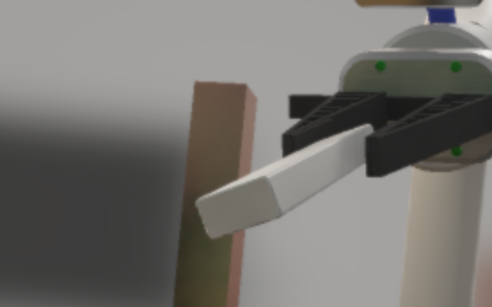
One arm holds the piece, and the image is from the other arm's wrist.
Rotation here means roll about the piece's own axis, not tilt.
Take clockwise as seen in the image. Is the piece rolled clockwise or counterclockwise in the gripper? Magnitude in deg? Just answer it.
Counterclockwise, 20°
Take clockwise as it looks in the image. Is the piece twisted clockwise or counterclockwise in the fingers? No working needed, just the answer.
Counterclockwise
